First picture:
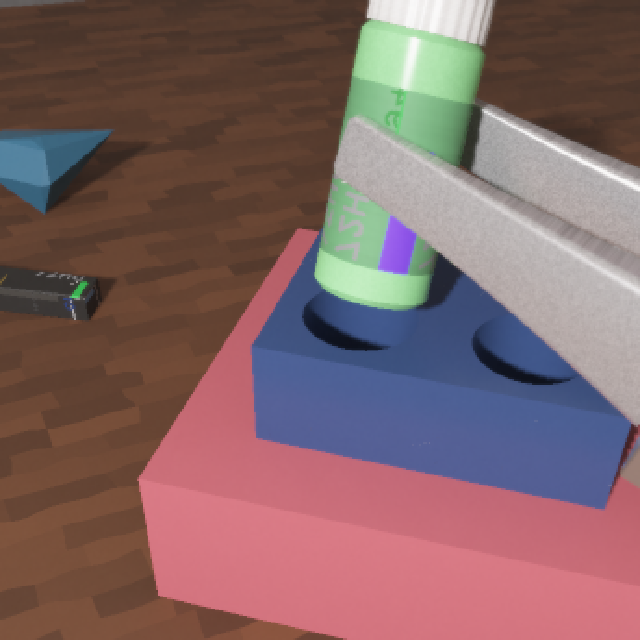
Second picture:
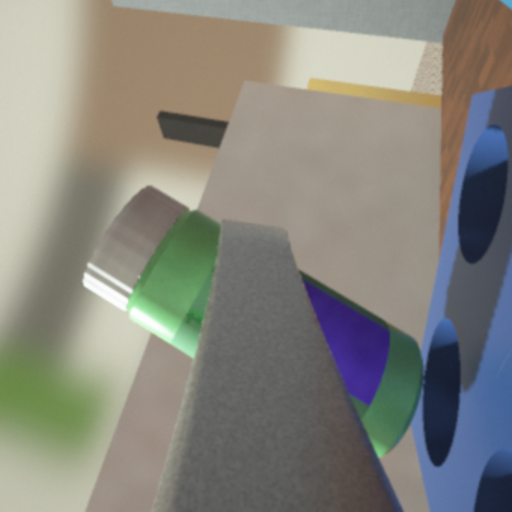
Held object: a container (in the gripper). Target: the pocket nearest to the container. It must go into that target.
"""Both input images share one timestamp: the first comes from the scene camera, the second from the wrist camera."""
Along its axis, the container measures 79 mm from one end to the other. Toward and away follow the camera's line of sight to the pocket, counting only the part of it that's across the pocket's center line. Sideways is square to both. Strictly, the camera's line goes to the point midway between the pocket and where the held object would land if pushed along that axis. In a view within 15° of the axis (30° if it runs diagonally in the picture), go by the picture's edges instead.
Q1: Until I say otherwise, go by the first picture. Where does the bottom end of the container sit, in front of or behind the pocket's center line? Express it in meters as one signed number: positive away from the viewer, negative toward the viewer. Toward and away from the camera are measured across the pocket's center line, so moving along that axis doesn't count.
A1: -0.0050

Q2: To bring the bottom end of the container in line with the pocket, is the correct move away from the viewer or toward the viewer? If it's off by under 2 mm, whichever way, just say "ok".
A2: away

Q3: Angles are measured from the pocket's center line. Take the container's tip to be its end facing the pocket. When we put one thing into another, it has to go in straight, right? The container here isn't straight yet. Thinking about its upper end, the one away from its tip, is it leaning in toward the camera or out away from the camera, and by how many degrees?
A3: Out away from the camera, 19 degrees.

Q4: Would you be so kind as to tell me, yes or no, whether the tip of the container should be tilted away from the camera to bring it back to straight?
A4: Yes

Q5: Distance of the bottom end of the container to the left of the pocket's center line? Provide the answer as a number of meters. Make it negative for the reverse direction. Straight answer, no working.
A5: -0.0021

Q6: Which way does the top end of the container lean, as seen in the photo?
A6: Right
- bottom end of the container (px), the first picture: [369, 293]
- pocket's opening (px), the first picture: [361, 316]
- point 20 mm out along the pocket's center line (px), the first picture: [363, 255]
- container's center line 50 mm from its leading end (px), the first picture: [410, 105]
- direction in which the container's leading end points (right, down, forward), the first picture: [-0.22, 0.90, 0.38]
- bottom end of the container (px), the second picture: [390, 398]
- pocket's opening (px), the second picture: [439, 387]
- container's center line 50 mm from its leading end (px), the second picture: [216, 292]
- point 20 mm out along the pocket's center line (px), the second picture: [357, 366]
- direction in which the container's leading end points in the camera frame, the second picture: [0.86, 0.50, -0.09]
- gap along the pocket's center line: 0.0112 m
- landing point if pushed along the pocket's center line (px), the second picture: [438, 412]
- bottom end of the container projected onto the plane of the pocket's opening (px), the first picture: [367, 326]
